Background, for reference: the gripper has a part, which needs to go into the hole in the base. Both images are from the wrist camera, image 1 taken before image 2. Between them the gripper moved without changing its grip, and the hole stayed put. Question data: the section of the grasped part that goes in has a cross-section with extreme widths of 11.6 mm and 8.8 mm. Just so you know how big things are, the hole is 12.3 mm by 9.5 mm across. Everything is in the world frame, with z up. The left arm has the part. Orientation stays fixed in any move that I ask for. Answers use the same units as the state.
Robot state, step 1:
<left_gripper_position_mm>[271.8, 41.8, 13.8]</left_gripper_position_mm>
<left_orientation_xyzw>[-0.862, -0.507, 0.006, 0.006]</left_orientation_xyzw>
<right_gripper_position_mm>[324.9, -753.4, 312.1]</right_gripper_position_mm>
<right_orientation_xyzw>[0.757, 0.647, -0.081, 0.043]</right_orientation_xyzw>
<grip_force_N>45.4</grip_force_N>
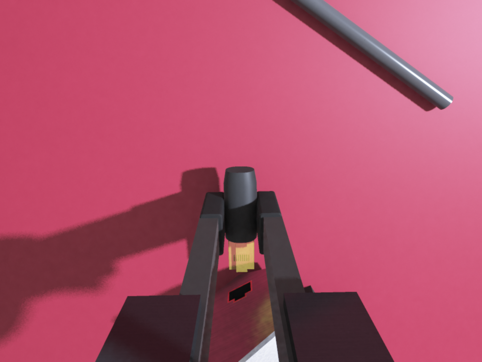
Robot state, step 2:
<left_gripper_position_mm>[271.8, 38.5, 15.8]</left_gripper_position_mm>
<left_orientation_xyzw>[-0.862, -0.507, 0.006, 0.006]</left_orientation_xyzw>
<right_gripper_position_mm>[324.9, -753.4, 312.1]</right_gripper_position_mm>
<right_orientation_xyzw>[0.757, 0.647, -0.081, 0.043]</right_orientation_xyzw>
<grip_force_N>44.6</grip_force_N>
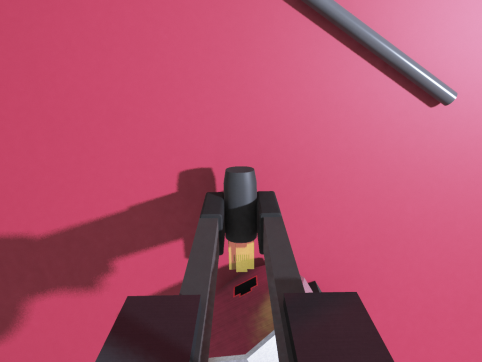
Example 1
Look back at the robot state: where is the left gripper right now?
[271.8, 38.5, 15.8]

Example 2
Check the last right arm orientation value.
[0.757, 0.647, -0.081, 0.043]
